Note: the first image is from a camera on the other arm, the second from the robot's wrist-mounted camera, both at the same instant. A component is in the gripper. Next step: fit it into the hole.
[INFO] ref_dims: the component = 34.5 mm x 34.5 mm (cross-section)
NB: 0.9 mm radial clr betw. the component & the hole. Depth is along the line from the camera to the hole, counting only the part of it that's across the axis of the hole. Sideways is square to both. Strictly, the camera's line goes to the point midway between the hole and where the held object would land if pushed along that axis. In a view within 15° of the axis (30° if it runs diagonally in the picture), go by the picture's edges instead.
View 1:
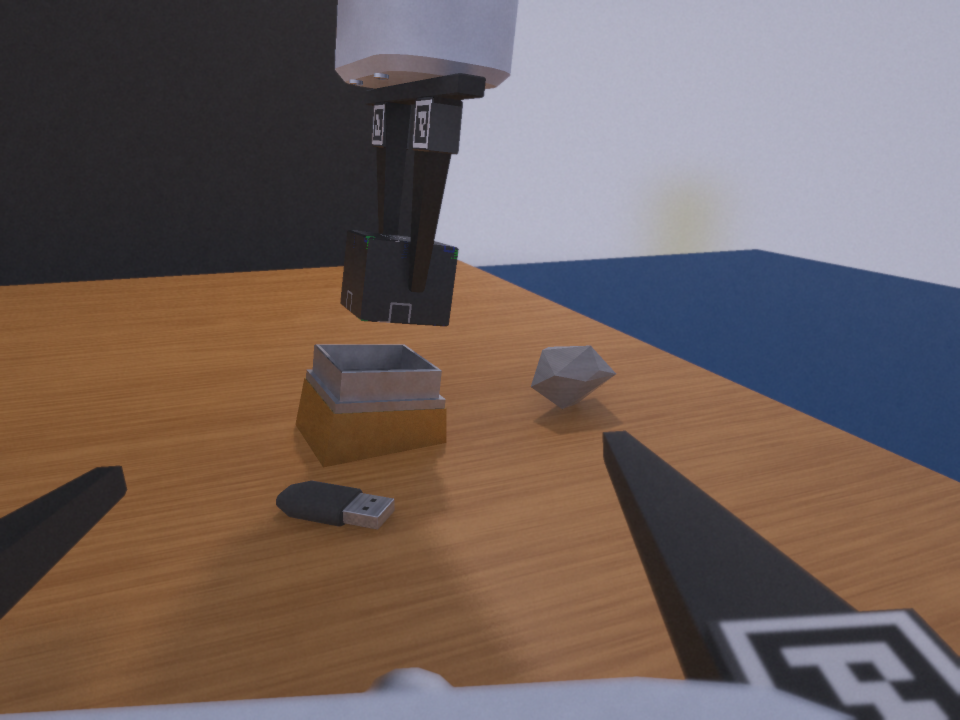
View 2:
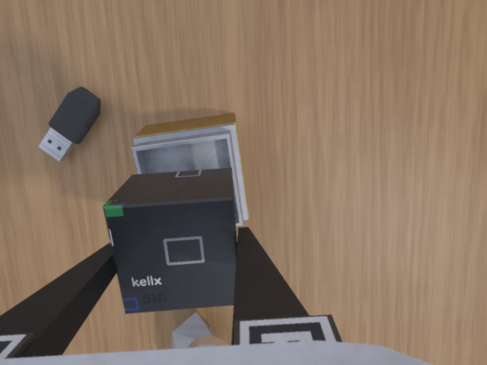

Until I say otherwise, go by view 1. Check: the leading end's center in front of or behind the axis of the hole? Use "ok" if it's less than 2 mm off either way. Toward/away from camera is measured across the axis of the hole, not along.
behind
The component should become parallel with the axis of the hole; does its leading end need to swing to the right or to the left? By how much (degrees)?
right, 1.4 deg
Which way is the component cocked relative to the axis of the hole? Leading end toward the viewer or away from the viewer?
toward
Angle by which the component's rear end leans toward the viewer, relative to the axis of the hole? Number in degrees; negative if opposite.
-2.1
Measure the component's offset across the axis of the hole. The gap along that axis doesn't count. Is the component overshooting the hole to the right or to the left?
right
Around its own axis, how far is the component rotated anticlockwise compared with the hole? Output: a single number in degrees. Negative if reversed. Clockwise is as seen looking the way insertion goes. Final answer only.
-4.3
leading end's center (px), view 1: (392, 315)
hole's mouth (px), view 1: (376, 356)
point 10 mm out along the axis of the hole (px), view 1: (378, 332)
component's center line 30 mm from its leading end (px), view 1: (401, 239)
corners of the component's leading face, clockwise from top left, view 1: (341, 305), (419, 310), (446, 326), (361, 321)
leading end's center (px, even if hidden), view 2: (188, 215)
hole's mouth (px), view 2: (189, 188)
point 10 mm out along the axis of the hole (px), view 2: (185, 196)
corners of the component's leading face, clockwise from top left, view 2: (135, 175), (230, 169), (236, 252), (149, 258)
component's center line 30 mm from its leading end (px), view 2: (176, 259)
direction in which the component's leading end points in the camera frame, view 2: [-0.04, -0.32, 0.95]
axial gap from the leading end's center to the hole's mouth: 17 mm
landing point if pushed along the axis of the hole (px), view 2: (193, 200)
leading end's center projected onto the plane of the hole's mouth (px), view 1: (389, 356)
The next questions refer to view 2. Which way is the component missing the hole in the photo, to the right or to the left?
It's missing it to the right.
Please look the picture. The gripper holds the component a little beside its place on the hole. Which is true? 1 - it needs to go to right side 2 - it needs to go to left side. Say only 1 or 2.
2
